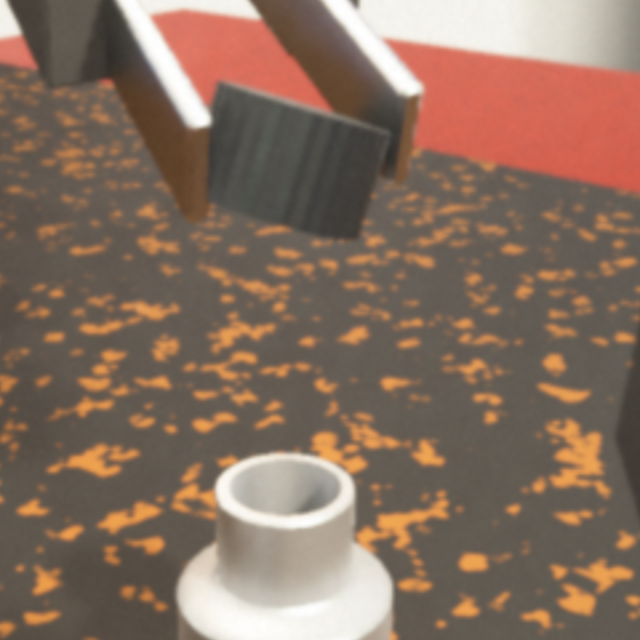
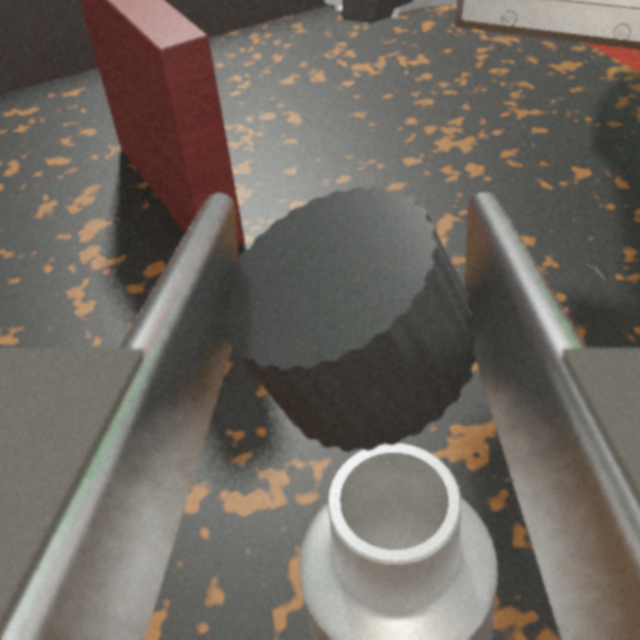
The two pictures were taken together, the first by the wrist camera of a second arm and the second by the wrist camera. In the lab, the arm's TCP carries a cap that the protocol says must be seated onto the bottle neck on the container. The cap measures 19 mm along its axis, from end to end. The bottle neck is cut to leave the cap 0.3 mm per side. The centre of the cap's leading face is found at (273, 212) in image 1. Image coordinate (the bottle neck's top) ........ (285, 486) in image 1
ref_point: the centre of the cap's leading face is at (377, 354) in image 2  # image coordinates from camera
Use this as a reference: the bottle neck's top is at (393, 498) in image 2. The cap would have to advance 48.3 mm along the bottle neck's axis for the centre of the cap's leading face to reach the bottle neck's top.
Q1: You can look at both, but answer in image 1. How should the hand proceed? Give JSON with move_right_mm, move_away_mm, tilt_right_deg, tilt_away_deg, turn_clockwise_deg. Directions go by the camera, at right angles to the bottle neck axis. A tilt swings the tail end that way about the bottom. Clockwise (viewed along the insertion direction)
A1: {"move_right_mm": 2.0, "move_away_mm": -8.5, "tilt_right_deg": -17, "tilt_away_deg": -11, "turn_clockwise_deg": 0}
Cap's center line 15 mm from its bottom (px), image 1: (298, 127)
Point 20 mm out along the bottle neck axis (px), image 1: (285, 385)
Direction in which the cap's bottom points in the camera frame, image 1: [-0.29, 0.94, 0.19]
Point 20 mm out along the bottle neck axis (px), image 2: (390, 430)
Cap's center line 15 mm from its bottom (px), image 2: (335, 287)
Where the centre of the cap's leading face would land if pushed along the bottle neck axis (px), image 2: (388, 542)
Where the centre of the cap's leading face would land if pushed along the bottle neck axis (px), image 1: (273, 463)
